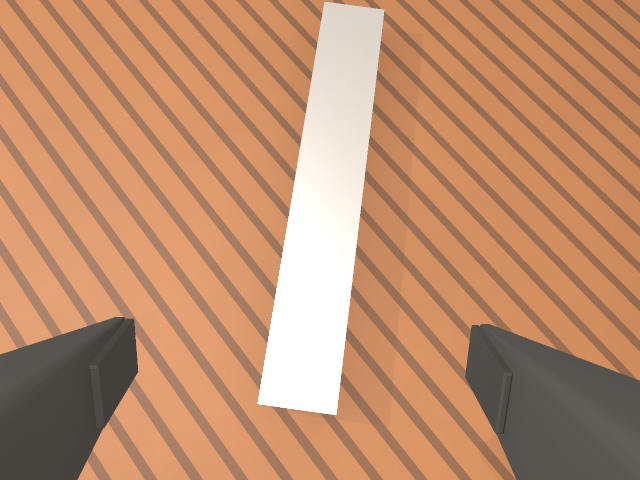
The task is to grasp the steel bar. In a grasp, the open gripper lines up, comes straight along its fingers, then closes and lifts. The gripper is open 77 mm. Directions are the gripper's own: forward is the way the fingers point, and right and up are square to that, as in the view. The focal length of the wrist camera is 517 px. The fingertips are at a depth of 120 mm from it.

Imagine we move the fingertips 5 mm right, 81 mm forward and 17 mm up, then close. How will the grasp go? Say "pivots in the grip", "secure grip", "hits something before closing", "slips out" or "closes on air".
closes on air
